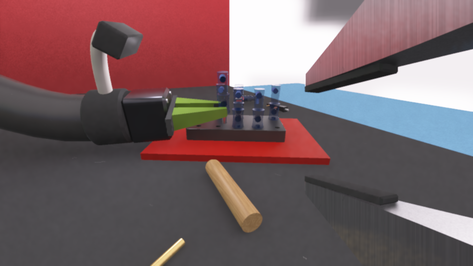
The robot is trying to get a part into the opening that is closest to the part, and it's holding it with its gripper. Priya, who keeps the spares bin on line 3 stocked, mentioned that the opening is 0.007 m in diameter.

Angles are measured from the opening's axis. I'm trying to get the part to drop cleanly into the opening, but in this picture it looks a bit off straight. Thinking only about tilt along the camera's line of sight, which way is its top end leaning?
Toward the camera
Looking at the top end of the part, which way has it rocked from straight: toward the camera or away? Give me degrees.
Toward the camera, 6°
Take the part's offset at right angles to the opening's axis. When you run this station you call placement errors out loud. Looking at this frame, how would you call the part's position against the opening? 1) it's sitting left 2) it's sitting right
2
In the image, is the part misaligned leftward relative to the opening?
No
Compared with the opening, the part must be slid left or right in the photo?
Left
